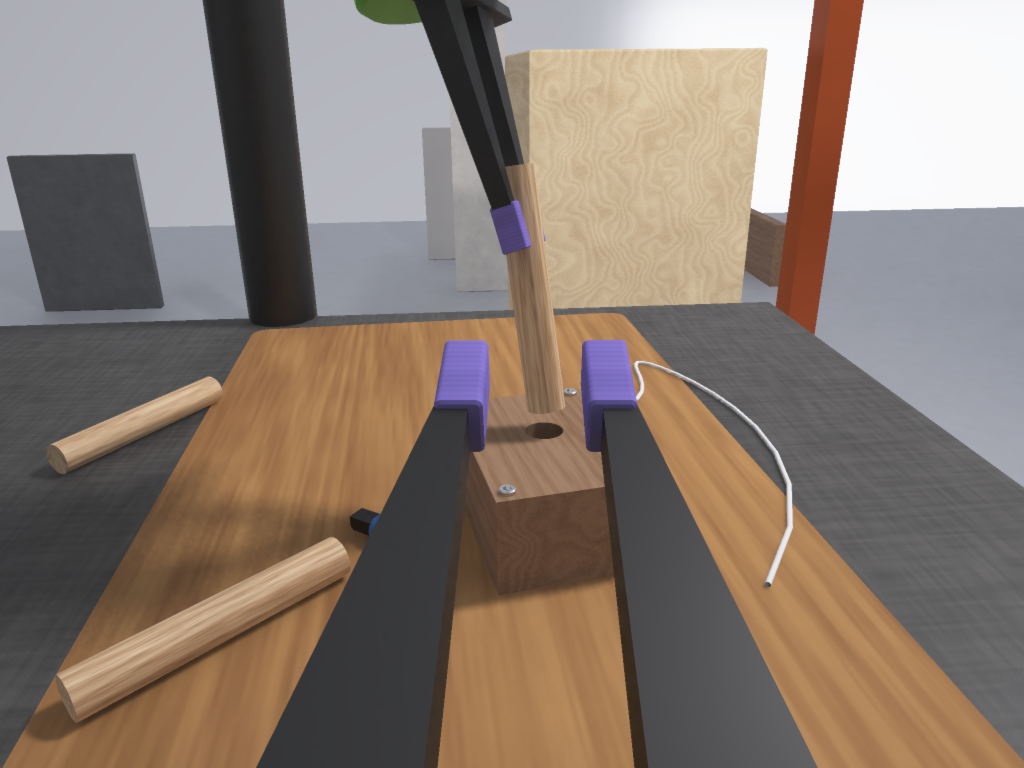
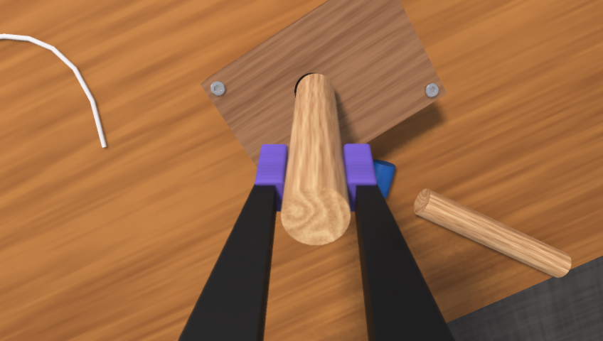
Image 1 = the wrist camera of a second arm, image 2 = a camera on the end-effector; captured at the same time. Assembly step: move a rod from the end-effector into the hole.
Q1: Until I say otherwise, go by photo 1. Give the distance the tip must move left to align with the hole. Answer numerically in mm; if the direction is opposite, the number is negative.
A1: 0.9
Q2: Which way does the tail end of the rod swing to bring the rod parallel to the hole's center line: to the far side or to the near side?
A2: Near side
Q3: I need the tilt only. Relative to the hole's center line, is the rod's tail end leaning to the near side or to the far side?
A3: Far side
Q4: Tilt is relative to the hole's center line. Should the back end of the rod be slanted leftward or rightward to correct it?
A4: It should be slanted rightward.
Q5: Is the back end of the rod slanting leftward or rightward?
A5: It slants leftward.
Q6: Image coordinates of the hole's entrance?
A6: (544, 430)
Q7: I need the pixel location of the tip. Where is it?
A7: (546, 408)
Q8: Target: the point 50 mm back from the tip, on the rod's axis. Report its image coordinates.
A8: (530, 289)
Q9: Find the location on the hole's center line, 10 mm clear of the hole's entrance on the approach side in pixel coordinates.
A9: (544, 409)
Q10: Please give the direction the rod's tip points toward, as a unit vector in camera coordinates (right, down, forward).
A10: [0.14, 0.96, 0.23]
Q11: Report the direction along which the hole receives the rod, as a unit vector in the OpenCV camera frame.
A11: [0.01, 0.92, 0.38]
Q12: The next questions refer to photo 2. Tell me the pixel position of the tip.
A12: (315, 92)
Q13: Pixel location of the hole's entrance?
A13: (312, 91)
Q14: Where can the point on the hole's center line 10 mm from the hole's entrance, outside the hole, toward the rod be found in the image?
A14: (315, 94)
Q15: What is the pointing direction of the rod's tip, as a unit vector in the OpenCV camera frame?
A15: [0.03, -0.44, 0.90]
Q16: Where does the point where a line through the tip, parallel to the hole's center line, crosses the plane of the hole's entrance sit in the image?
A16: (312, 89)
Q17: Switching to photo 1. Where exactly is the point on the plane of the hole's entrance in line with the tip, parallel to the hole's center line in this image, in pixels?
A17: (546, 430)
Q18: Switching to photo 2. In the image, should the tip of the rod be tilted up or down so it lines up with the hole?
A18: down
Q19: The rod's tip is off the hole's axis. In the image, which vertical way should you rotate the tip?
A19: Down
